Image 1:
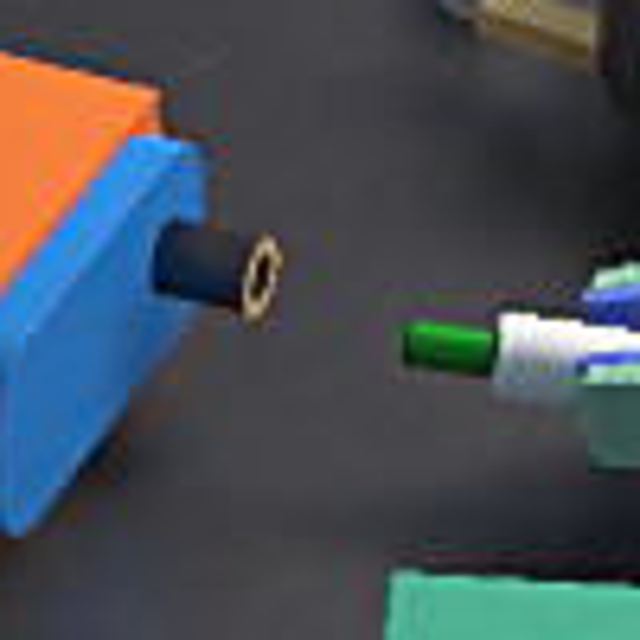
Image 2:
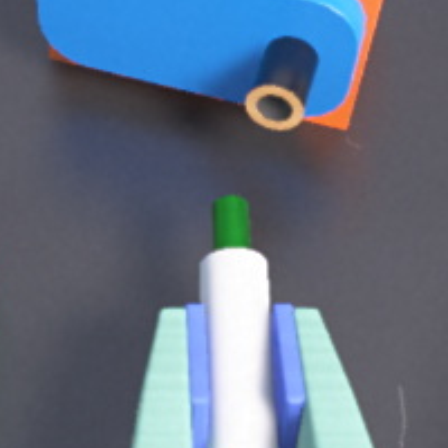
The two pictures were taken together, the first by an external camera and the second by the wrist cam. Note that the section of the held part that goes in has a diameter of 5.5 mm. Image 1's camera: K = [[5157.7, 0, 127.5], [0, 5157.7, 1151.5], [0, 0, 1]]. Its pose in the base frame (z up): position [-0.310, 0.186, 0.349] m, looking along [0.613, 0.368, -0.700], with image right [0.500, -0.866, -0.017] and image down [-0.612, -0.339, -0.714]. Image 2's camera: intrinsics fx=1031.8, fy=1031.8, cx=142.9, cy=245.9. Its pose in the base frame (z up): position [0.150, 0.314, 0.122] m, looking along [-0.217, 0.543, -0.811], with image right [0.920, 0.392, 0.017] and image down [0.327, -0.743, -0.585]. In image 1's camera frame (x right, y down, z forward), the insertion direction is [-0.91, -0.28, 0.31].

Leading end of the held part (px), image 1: [403, 341]
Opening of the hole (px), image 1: [260, 278]
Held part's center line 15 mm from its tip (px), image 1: [532, 360]
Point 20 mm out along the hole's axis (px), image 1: [420, 318]
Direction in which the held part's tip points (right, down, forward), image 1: [-0.99, -0.15, 0.02]
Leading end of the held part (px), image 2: [229, 201]
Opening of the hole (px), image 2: [274, 108]
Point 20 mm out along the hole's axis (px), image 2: [242, 202]
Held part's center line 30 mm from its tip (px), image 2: [238, 387]
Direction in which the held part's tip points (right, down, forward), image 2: [0.00, -0.87, 0.50]
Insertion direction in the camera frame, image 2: [0.31, -0.77, 0.56]
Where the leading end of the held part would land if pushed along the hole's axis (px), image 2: [259, 114]
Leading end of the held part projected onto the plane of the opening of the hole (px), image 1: [253, 304]
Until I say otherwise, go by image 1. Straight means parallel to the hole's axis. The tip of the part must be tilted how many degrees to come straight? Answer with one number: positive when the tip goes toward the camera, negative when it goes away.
-18°
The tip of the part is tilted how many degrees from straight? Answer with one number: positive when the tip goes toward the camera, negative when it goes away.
+18°
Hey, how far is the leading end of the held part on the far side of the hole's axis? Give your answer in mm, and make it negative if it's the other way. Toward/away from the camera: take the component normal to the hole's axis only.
0
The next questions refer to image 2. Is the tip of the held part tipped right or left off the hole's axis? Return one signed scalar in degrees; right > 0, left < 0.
-18
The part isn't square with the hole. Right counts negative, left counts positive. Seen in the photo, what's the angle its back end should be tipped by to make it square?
18°
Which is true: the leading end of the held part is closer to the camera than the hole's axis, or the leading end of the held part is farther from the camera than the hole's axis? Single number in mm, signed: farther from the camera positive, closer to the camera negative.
+2
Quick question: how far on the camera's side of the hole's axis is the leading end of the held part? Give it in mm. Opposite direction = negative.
-2
